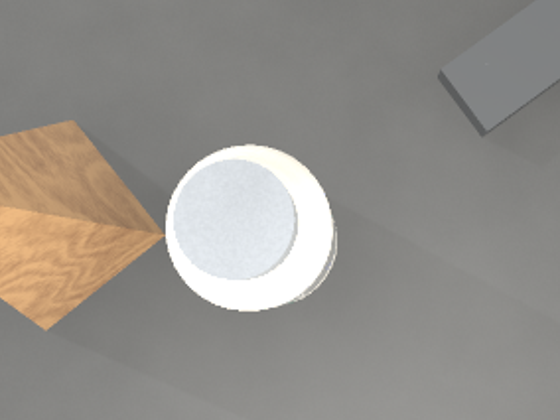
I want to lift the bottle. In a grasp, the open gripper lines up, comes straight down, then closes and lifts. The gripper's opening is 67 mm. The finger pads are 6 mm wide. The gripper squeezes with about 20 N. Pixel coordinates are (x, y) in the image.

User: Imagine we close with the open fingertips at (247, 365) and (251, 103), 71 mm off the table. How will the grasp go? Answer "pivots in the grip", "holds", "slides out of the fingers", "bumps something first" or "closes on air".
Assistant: holds
